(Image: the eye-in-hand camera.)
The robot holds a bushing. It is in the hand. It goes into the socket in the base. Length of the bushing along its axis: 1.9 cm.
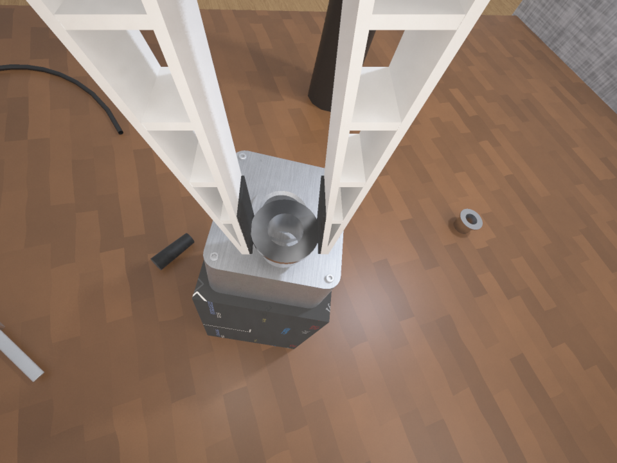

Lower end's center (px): (282, 245)
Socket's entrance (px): (283, 211)
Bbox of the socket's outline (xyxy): [262, 193, 304, 229]
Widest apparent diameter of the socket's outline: 43 px
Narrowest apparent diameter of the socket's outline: 36 px
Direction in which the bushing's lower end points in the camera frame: [-0.11, 0.40, 0.91]
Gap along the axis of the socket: 3.1 mm
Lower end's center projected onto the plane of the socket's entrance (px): (281, 248)
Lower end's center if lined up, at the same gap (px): (284, 207)
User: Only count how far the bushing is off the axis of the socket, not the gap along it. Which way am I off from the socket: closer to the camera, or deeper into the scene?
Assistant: Closer to the camera.
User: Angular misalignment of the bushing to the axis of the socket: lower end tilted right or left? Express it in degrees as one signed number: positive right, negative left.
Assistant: 3
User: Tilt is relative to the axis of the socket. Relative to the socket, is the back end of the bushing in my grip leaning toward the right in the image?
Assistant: No
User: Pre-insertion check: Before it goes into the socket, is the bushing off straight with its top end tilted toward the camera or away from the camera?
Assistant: Its top end is tilted 5° toward the camera.
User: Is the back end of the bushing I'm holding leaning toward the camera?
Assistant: Yes.
